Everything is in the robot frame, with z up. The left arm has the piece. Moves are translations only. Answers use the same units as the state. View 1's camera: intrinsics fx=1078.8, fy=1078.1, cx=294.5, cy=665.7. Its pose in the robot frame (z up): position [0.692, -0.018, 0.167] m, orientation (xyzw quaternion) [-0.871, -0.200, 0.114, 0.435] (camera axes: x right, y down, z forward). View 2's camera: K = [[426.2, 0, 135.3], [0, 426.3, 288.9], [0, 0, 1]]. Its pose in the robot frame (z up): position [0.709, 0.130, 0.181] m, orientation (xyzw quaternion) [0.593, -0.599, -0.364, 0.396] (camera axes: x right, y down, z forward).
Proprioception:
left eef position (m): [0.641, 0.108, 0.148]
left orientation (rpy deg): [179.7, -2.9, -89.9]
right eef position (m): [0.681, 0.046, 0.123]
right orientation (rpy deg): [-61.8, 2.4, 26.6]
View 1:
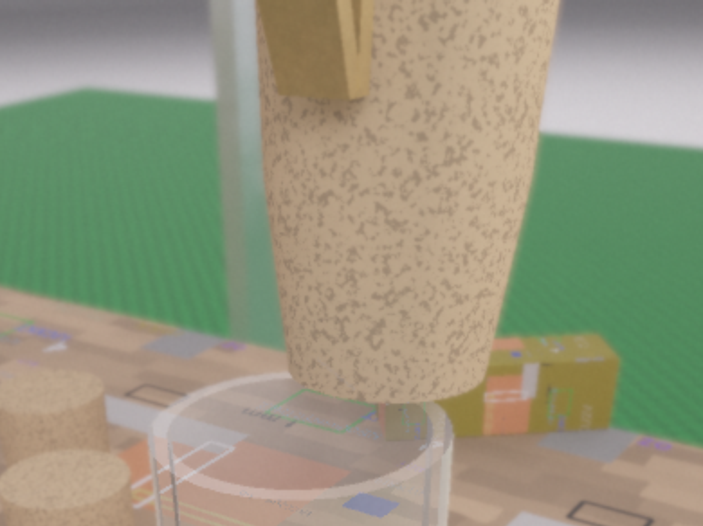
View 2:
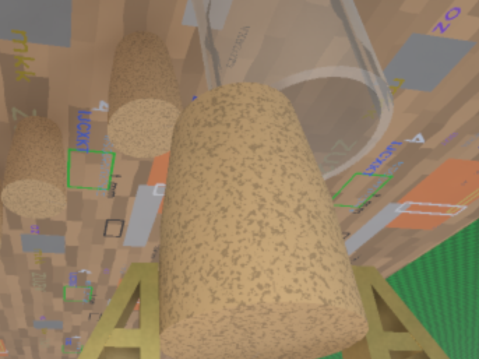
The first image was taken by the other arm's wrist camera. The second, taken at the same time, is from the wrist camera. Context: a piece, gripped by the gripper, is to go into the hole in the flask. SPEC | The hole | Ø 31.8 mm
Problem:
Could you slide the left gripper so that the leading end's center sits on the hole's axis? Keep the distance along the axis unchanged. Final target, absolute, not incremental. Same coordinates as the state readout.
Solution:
[0.637, 0.091, 0.148]
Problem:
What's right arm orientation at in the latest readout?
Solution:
[-61.8, 2.4, 26.6]
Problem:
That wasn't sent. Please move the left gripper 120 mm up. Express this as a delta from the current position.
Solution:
[0.000, 0.000, 0.120]
